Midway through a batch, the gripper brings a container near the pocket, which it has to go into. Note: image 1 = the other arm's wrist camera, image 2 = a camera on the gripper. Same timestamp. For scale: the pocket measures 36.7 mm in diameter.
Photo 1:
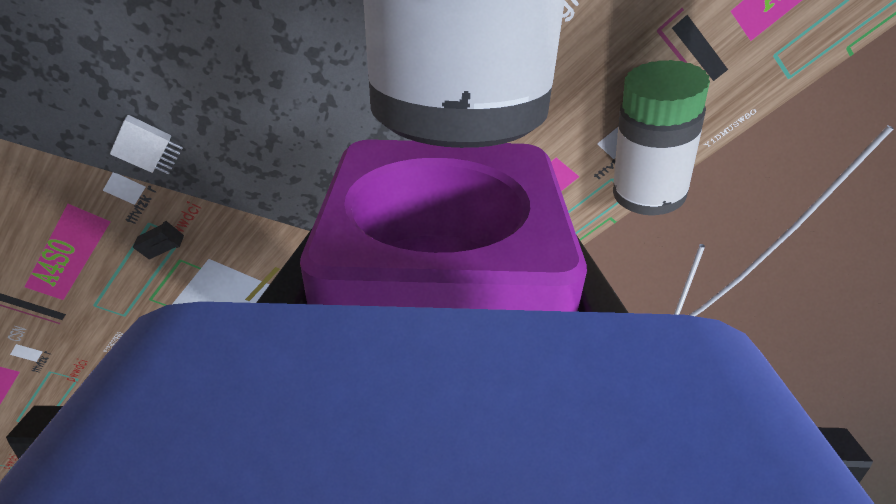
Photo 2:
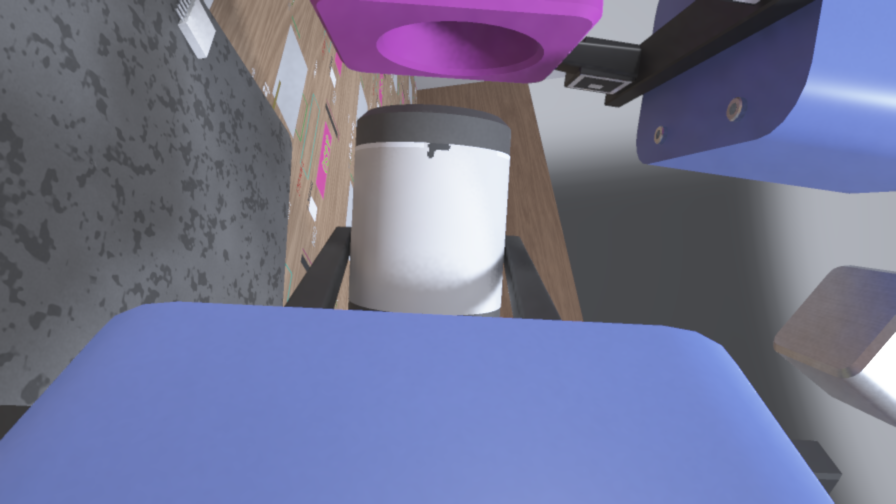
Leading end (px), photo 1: x=458, y=114
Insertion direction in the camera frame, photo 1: [-0.02, 0.81, 0.58]
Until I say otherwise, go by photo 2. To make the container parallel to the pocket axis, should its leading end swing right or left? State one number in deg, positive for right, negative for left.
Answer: 0
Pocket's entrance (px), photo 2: x=459, y=52
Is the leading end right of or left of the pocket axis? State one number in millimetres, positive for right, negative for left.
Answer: -5.1
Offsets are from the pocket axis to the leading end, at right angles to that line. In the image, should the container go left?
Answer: No
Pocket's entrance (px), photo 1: x=437, y=198
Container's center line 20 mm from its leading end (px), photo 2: x=429, y=205
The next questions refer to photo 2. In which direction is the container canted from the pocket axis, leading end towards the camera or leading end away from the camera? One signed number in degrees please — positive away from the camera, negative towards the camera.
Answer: 0
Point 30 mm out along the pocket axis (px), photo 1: x=440, y=54
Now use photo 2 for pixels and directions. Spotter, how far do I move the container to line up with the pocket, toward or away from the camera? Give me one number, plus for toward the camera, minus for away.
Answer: -4.1 mm
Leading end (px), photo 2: x=434, y=119
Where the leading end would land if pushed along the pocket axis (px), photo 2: x=438, y=45
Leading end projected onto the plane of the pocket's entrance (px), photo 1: x=455, y=187
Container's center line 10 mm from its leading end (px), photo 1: x=460, y=65
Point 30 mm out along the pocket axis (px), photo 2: x=452, y=179
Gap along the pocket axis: 16.7 mm
